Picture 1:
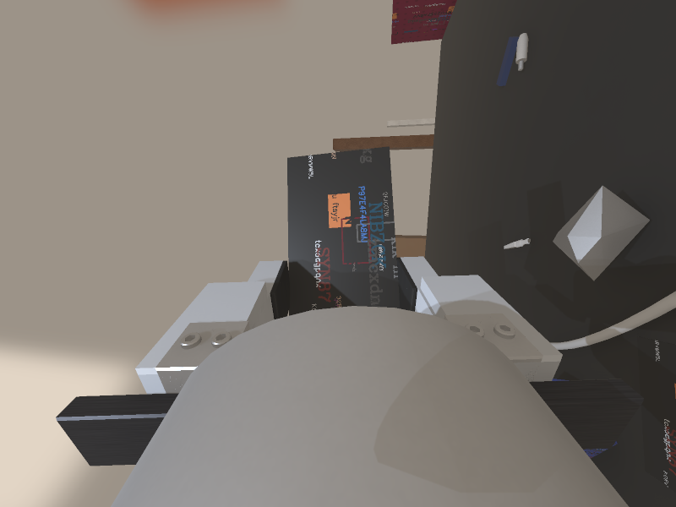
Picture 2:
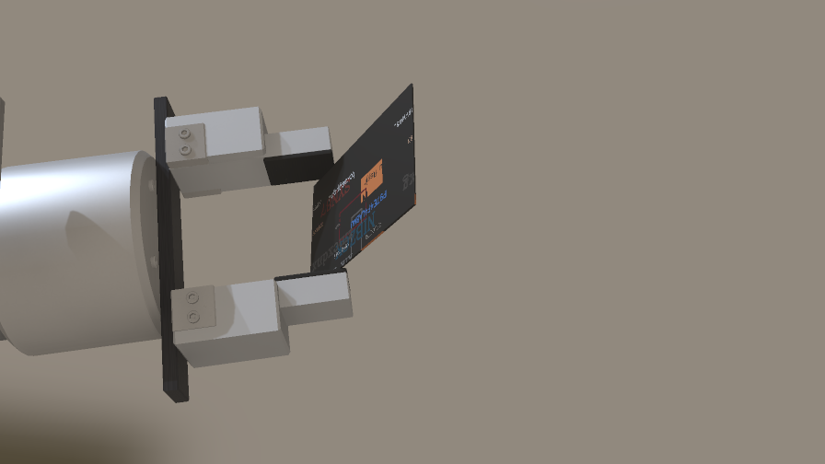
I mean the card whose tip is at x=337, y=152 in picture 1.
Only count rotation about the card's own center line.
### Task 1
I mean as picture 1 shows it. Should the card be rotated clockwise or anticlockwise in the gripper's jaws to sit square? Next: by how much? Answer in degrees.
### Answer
8 degrees clockwise
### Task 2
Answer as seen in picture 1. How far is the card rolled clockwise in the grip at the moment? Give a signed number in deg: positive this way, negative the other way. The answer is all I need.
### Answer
-8
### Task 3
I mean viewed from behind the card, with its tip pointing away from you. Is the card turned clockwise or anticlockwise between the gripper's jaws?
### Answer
Anticlockwise
